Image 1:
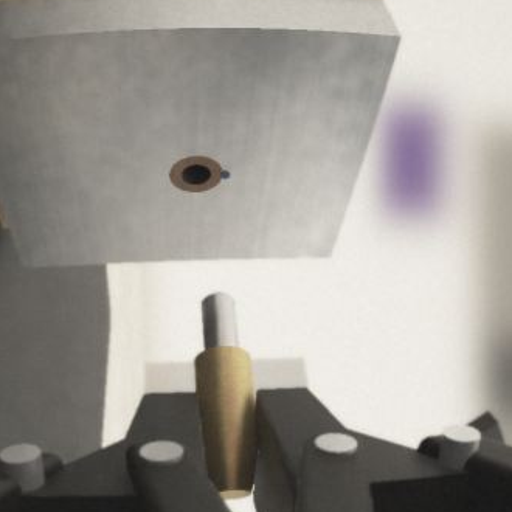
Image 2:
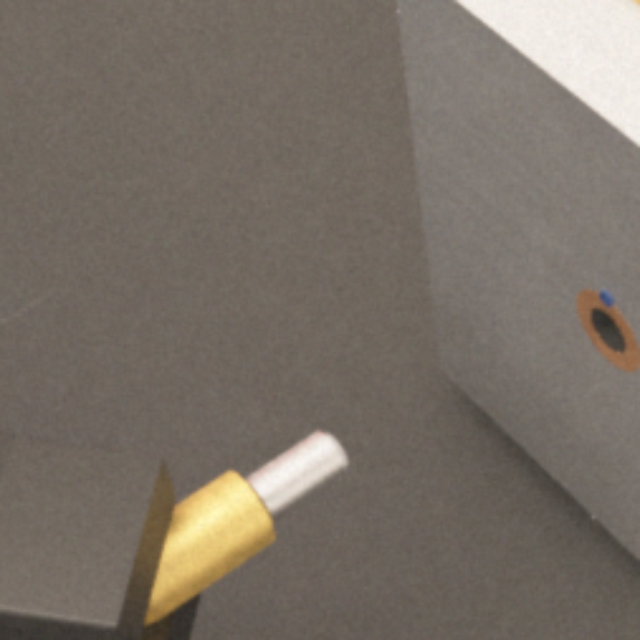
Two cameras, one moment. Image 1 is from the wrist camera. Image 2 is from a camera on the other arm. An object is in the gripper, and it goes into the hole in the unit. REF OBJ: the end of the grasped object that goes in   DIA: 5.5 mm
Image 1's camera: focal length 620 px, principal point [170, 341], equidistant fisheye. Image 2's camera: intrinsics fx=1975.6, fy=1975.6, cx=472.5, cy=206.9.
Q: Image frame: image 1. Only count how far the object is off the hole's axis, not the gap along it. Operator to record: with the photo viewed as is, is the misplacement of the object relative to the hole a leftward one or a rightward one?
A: Rightward
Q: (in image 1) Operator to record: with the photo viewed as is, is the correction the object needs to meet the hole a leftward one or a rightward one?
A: Leftward
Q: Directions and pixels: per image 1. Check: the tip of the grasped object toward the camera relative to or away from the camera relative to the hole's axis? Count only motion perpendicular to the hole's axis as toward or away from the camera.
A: toward
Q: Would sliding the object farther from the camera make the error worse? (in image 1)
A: No
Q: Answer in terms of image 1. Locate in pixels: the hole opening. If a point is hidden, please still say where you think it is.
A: [196, 174]
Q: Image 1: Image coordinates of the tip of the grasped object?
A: [217, 298]
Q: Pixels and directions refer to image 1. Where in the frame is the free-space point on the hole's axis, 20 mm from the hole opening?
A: [202, 255]
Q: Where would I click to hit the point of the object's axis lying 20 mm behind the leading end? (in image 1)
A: [226, 413]
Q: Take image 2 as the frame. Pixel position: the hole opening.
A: [608, 330]
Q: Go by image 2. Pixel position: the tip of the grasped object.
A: [336, 449]
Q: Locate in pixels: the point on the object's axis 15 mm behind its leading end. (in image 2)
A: [219, 527]
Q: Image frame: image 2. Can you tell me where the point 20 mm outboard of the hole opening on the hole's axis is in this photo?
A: [468, 427]
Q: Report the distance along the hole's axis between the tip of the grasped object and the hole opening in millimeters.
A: 33 mm
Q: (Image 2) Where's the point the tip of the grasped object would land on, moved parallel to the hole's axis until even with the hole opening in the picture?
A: [571, 290]
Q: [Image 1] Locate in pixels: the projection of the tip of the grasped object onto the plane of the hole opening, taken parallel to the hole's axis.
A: [204, 153]
